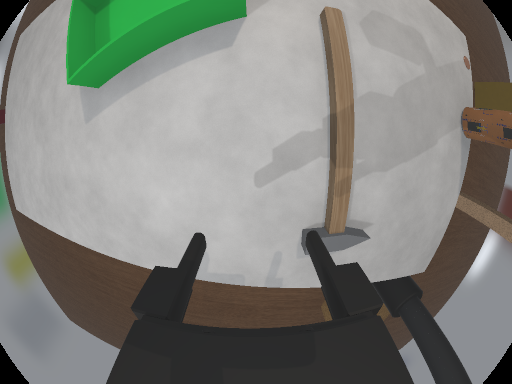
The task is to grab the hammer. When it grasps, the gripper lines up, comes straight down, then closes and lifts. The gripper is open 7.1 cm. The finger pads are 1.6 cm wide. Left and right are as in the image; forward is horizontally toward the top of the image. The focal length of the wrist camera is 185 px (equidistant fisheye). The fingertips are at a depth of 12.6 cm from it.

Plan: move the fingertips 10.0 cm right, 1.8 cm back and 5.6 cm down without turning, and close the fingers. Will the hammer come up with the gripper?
Yes

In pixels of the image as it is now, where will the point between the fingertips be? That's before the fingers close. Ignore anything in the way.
(345, 221)

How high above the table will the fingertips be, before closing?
0.9 cm

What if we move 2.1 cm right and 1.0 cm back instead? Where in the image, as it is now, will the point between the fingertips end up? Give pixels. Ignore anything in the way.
(284, 251)

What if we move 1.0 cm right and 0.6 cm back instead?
(269, 247)

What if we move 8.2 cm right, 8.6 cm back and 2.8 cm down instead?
(327, 285)
